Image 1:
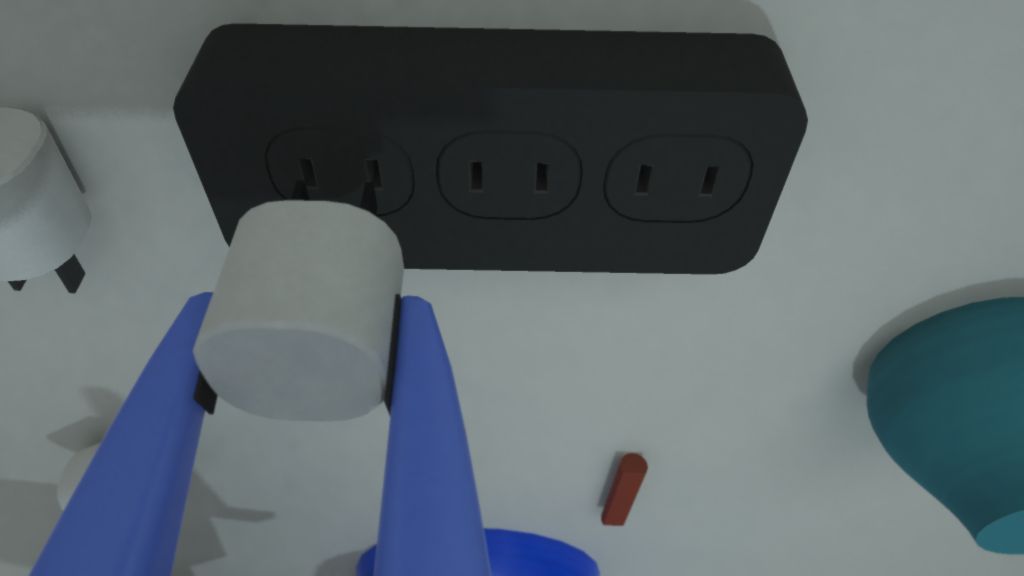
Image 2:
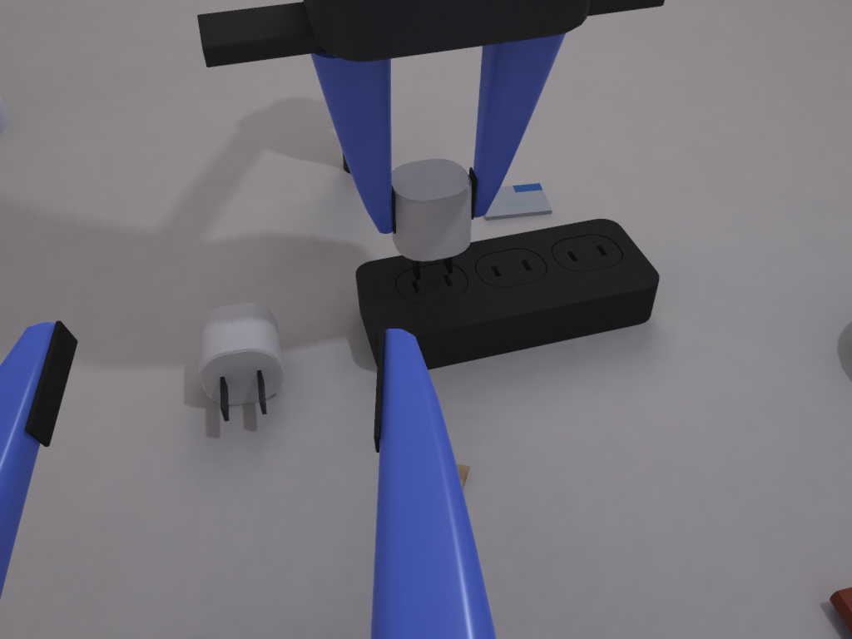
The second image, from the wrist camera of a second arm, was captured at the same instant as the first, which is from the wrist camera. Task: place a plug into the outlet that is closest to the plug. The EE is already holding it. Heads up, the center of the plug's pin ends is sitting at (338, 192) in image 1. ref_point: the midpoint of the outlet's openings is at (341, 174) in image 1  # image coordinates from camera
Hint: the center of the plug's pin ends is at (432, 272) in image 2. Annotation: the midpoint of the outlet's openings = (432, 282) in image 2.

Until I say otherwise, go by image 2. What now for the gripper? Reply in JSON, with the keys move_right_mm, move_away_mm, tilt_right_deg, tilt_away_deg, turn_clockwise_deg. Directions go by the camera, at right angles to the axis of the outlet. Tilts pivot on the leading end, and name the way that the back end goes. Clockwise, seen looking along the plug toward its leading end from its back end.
{"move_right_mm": -0.3, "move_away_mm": -0.1, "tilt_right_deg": 0, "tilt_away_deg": 0, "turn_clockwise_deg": 0}
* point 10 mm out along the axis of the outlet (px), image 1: (332, 210)
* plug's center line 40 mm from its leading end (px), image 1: (294, 370)
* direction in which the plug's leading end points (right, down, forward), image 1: [0.01, -0.76, 0.64]
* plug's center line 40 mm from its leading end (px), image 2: (429, 182)
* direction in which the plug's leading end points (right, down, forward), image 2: [0.03, 0.73, 0.68]
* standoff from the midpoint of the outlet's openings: 0.0051 m
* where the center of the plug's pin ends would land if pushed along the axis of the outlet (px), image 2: (432, 282)
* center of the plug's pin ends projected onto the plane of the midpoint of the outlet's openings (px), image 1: (342, 174)
